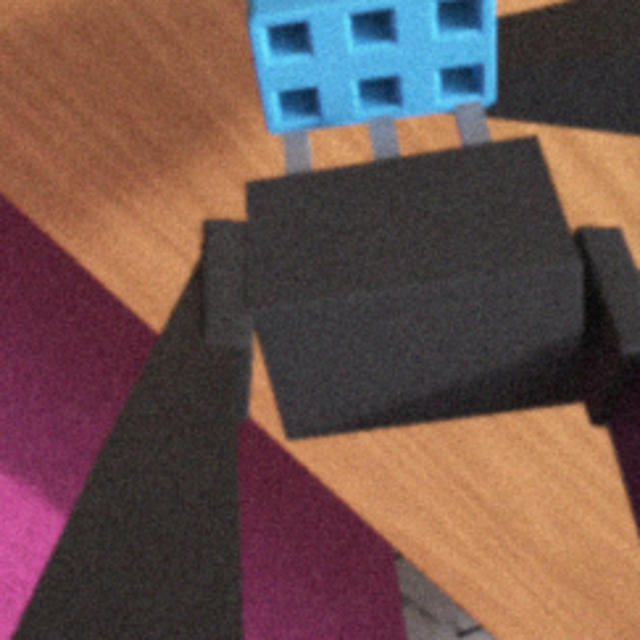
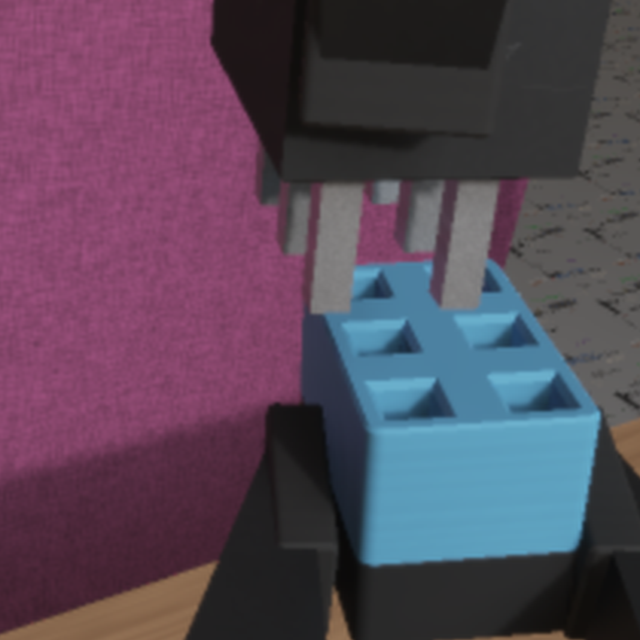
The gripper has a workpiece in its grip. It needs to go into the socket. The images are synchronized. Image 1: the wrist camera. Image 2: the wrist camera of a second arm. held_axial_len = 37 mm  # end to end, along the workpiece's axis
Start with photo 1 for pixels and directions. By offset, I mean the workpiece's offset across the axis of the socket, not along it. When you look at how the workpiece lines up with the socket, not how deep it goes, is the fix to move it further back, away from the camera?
No

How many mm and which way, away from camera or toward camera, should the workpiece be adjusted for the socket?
9.0 mm toward the camera.

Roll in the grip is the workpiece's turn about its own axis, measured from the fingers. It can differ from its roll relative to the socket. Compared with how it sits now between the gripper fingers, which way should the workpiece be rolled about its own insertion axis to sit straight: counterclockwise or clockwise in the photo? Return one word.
clockwise

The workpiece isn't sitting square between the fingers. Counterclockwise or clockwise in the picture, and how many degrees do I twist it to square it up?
Clockwise, 13°

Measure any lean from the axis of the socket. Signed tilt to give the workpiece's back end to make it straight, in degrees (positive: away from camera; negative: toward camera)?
+3°

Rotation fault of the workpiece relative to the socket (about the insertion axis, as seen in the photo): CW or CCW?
CCW

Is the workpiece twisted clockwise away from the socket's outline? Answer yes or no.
No
